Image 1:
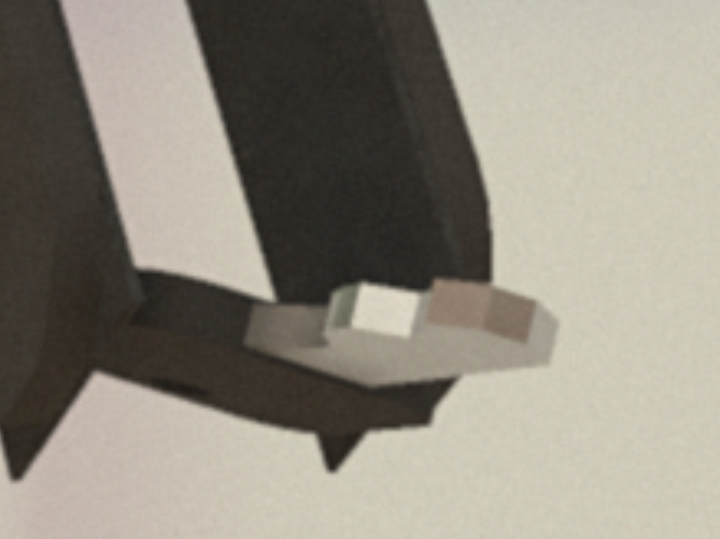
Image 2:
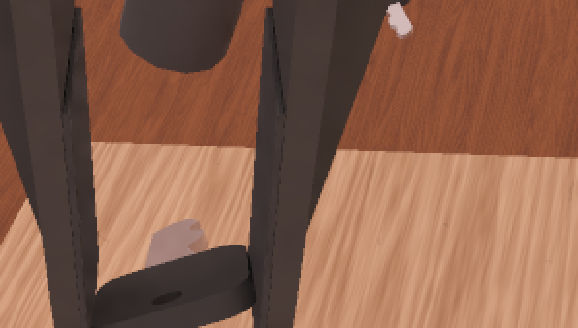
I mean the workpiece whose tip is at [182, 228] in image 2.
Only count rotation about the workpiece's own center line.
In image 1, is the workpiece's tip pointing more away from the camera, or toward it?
toward

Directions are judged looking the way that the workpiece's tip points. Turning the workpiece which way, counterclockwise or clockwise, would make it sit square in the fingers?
clockwise

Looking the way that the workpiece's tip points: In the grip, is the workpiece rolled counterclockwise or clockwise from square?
counterclockwise

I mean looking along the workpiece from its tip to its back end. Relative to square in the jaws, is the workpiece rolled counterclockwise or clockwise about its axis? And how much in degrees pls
18° clockwise
